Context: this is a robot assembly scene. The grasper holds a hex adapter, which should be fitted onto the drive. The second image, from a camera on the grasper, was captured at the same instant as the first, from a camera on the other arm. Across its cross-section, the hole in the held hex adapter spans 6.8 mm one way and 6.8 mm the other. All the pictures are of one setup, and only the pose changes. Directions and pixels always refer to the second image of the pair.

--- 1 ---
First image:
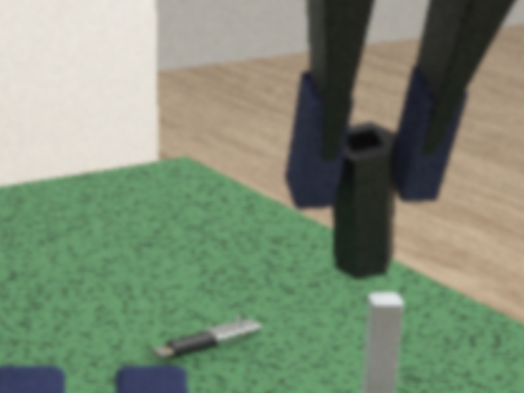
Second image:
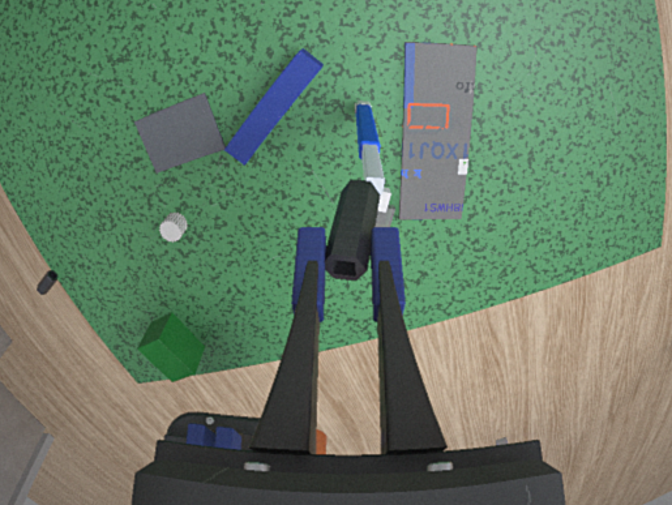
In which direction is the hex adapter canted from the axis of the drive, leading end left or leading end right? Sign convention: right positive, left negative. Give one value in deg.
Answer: 12

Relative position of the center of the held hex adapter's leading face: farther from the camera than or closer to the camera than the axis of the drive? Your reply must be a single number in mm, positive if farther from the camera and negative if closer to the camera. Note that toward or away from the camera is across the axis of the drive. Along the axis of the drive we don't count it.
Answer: -2.0

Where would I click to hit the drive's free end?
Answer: (374, 186)

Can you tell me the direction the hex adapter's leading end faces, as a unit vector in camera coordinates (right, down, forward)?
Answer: [0.17, -0.72, 0.67]

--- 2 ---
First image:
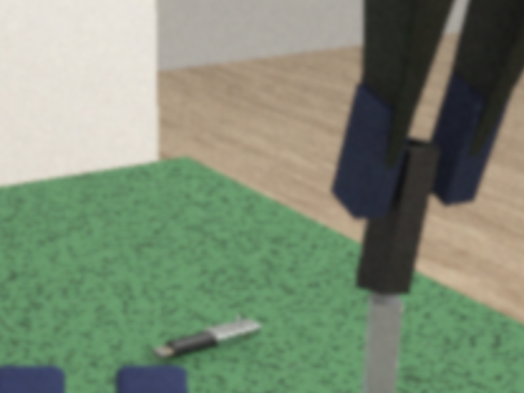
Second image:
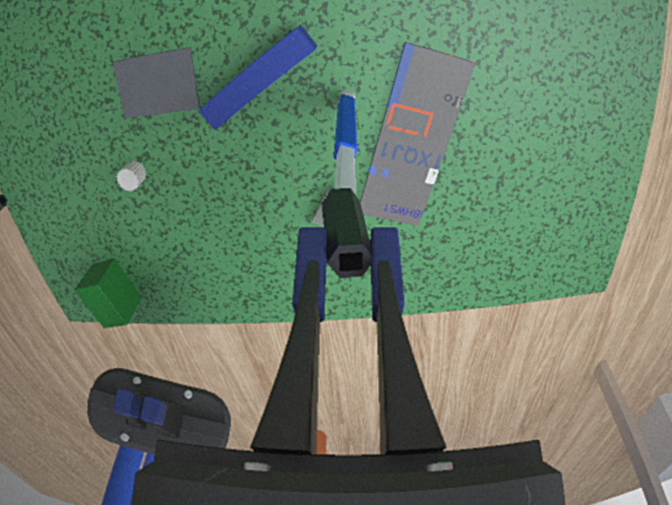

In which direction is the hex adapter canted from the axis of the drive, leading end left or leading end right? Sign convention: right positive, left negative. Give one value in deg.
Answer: -6

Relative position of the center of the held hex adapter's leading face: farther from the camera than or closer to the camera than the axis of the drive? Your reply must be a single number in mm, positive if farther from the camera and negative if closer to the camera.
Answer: 0.0

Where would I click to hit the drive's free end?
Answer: (344, 197)

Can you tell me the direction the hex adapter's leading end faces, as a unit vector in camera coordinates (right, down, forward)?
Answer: [-0.10, -0.56, 0.82]

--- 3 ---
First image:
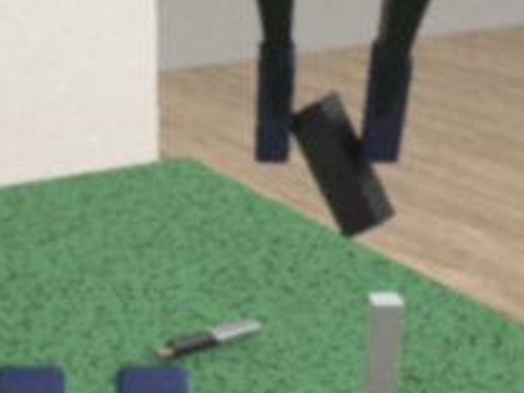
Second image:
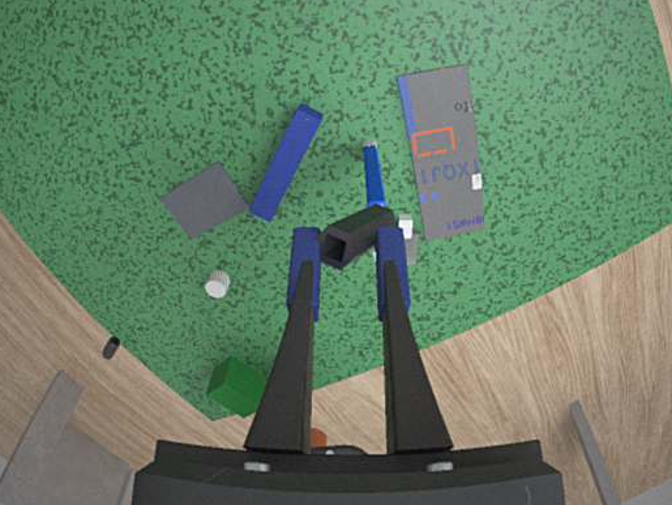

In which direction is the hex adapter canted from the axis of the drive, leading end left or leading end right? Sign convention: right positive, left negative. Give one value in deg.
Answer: 25

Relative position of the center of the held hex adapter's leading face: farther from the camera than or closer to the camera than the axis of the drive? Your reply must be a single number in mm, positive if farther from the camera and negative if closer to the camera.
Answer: -21.6

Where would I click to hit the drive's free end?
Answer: (382, 257)

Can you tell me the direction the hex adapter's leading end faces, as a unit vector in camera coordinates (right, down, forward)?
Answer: [0.47, -0.23, 0.85]

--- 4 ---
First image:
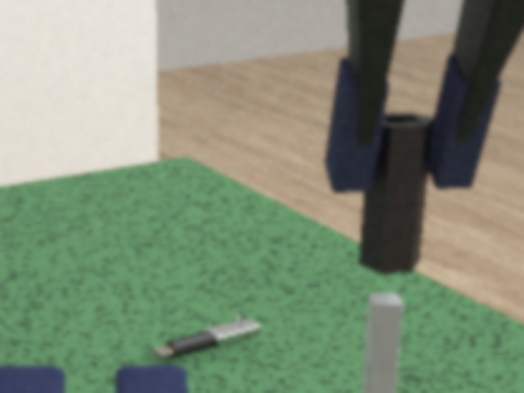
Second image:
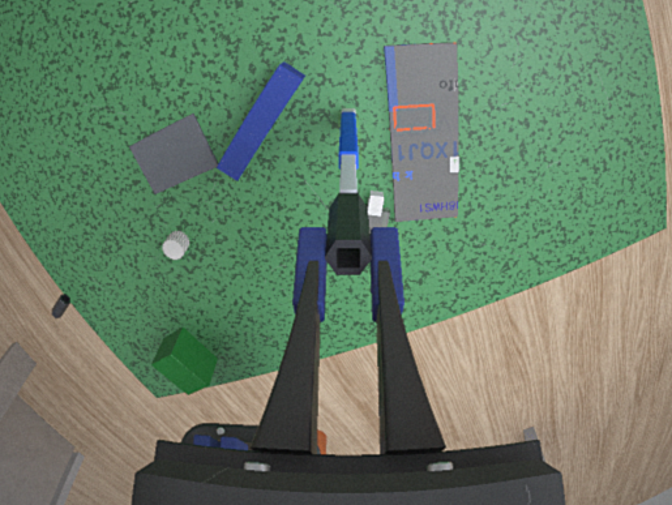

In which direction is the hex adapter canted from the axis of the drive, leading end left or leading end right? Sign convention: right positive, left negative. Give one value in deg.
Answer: 0

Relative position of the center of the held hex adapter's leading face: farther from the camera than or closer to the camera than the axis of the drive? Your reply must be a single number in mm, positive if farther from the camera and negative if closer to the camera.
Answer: 0.0

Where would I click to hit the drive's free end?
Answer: (348, 197)

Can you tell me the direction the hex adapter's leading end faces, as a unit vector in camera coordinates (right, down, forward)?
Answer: [0.00, -0.47, 0.88]

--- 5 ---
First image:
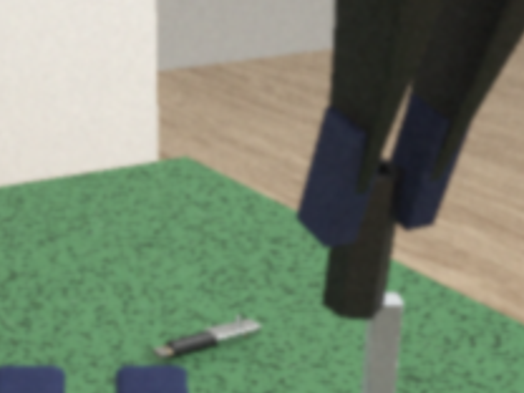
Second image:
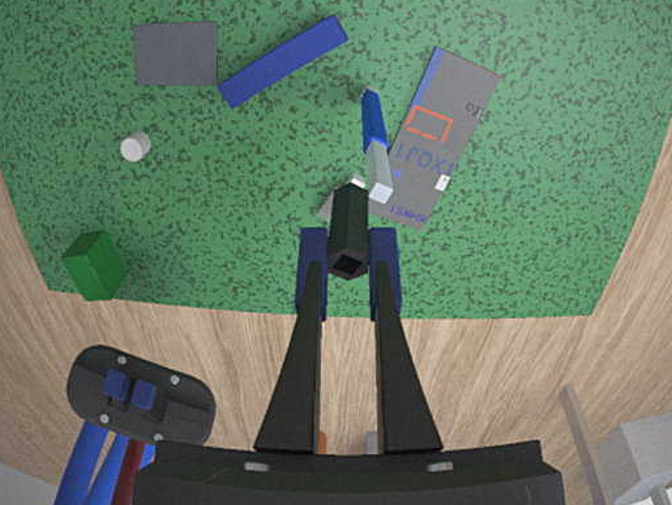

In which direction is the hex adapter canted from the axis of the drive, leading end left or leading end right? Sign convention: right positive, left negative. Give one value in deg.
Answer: 2

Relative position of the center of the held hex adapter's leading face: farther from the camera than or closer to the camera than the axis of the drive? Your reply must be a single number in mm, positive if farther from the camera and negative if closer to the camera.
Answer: 0.7

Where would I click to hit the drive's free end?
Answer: (380, 193)

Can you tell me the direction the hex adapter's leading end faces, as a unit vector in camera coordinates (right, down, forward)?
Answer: [0.04, -0.64, 0.77]
